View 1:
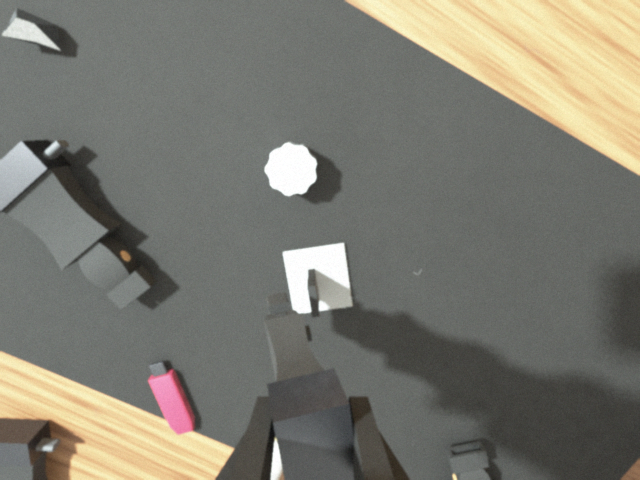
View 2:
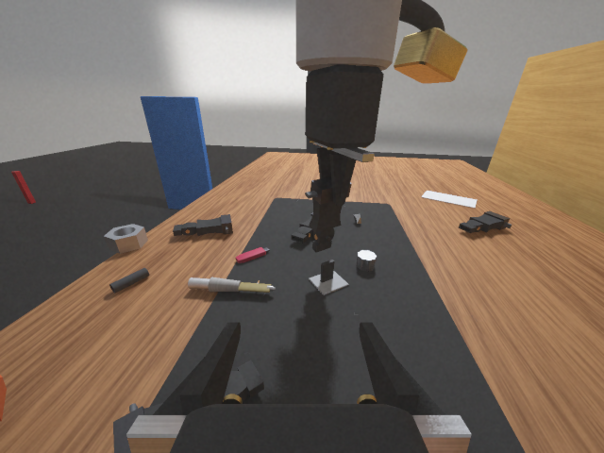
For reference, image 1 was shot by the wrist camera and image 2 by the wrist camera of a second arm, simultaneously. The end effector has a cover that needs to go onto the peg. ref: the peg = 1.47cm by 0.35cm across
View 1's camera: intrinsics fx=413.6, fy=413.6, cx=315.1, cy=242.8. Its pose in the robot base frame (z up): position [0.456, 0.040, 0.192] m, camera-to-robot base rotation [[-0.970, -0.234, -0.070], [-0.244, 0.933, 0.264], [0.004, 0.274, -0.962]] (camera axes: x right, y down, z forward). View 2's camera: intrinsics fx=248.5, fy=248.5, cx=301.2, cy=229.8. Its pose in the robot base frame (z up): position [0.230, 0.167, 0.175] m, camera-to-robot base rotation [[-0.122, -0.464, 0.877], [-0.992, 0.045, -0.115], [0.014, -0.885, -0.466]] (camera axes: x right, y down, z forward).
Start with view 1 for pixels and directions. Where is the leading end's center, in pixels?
(279, 314)
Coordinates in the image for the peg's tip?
(313, 301)
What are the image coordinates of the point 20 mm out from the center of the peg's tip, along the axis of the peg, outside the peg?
(313, 323)
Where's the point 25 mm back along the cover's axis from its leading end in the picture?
(287, 346)
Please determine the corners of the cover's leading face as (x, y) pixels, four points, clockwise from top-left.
(265, 295), (285, 291), (292, 332), (273, 336)
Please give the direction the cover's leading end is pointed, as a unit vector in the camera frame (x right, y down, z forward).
[-0.20, -0.29, 0.93]
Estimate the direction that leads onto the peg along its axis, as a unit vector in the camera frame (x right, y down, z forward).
[0.00, -0.27, 0.96]
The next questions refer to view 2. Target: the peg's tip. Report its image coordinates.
(327, 262)
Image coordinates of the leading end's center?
(321, 247)
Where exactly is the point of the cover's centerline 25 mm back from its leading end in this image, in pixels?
(324, 229)
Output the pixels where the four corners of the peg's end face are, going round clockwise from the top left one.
(321, 263), (332, 259), (334, 261), (323, 265)
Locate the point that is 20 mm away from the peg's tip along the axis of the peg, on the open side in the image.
(329, 245)
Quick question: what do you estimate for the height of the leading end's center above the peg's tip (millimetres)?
9.5
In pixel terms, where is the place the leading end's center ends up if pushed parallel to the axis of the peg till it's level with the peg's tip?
(321, 255)
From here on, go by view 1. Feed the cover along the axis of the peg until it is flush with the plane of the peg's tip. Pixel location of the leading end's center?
(281, 304)
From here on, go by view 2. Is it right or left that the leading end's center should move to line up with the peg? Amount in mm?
7.8 mm right
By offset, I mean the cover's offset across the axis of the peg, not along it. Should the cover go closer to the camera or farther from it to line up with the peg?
Closer
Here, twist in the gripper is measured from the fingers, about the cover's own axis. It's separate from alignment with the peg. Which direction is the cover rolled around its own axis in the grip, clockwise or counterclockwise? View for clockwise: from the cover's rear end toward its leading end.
Counterclockwise
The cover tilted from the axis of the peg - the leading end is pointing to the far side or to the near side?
Far side
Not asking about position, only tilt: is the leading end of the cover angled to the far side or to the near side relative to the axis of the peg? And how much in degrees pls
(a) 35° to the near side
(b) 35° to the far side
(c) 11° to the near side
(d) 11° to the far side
d
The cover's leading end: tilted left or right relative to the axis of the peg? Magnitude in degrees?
4° left
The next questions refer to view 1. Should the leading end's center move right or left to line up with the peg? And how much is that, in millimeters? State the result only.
13.9 mm right
